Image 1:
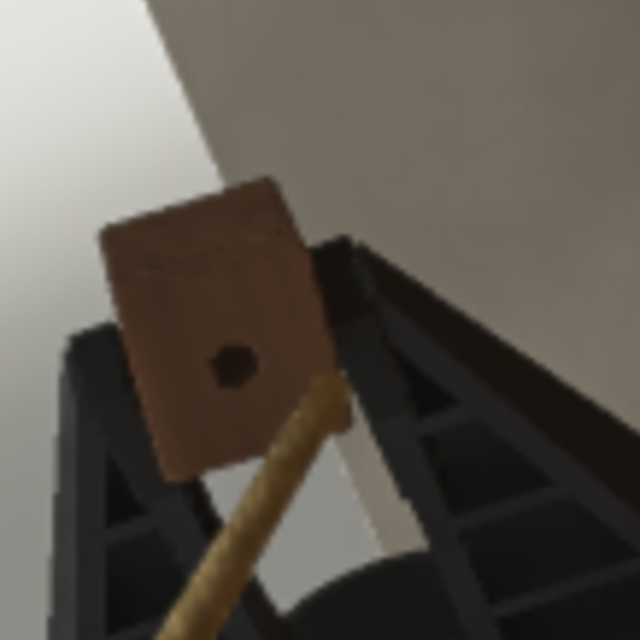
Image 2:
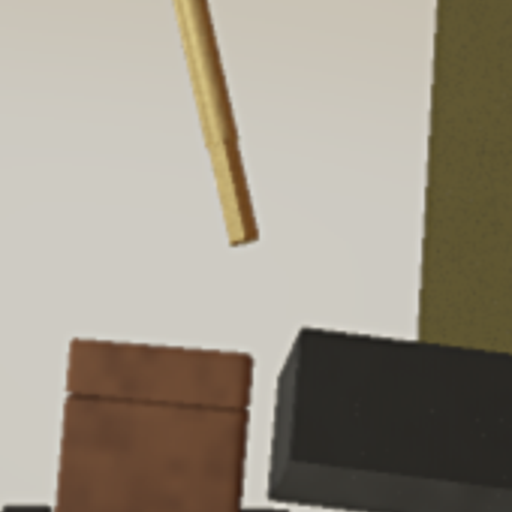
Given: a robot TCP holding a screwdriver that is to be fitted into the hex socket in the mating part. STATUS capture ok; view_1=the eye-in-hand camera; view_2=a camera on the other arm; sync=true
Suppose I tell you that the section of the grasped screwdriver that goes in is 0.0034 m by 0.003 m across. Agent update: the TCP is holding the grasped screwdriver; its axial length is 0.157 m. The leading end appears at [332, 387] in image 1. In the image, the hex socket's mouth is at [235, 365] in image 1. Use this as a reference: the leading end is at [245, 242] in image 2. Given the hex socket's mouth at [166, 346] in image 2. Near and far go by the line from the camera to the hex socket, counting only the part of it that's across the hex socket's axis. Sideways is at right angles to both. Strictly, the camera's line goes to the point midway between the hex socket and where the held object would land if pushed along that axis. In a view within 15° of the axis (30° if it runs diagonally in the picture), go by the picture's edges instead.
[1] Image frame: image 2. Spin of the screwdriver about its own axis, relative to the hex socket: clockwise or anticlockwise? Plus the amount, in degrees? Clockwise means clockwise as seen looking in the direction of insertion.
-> Can't tell exactly from this view: somewhere between 9° clockwise and 28° anticlockwise. A closer look or another angle would help.
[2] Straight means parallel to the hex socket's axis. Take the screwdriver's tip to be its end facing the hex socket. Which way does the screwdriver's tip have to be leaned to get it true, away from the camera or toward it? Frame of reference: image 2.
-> Away
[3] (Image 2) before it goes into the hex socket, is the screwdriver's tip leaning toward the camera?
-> yes
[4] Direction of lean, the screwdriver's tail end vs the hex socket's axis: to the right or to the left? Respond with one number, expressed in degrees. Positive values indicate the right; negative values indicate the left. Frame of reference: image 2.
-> -17
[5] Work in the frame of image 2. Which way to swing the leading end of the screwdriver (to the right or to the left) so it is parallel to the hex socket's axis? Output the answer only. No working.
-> Left
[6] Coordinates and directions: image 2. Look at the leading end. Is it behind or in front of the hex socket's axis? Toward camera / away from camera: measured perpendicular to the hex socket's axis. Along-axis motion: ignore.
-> In front
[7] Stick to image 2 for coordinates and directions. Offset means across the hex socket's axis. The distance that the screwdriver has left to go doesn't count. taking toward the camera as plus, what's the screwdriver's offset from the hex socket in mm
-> +1.0 mm
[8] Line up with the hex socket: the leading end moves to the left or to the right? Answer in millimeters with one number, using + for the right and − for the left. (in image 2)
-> -6.8
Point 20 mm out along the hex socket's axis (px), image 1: [260, 440]
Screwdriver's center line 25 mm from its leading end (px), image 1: [270, 493]
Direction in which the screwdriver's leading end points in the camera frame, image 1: [0.35, -0.37, 0.86]
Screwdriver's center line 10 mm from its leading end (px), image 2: [222, 144]
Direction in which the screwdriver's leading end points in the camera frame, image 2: [0.21, 0.97, -0.14]
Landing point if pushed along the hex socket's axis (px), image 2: [236, 352]
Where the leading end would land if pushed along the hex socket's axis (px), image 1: [316, 349]
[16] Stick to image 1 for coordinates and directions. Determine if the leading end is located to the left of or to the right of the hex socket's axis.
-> Right
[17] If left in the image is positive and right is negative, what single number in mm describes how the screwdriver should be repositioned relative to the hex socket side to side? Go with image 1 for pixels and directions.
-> +6.8 mm
